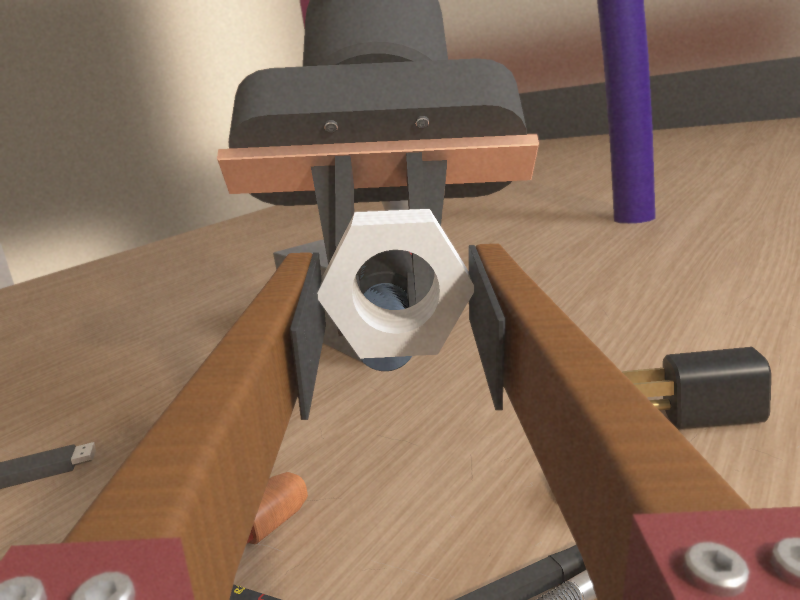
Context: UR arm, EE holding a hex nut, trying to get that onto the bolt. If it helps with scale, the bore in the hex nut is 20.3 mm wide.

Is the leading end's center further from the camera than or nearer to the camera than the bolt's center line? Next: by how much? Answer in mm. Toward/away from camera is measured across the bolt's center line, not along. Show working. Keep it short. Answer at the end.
Leading end at [395, 272], bolt at [385, 344]
Gap along the axis ≈ 29.4 mm
Pushed straight on, it lands at [393, 246]
Its miss has a component of 97.6 px nearer to the camera
Scale that way ≈ 3.12 px/mm
Offset = 97.6 / 3.12 = 31.3 mm
Final answer: 31.3 mm nearer
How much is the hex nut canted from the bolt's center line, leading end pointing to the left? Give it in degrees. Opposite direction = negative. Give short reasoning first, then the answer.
Leading end at [395, 272]
10 mm back along its center line: [395, 283]
If it were straight, that would be at [395, 283]
The difference has a component of 0.0 px to the left
At about 4.15 px/mm, that's 0.0 / 4.15 = 0.0 mm
Its back end leans asin(0.0 / 10) = 0° that way
Final answer: 0
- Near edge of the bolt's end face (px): [384, 316]
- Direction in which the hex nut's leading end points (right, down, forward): [-0.02, -0.31, 0.95]
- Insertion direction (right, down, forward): [-0.02, -0.31, 0.95]
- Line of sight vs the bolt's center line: 22 deg
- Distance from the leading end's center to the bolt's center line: 31.4 mm
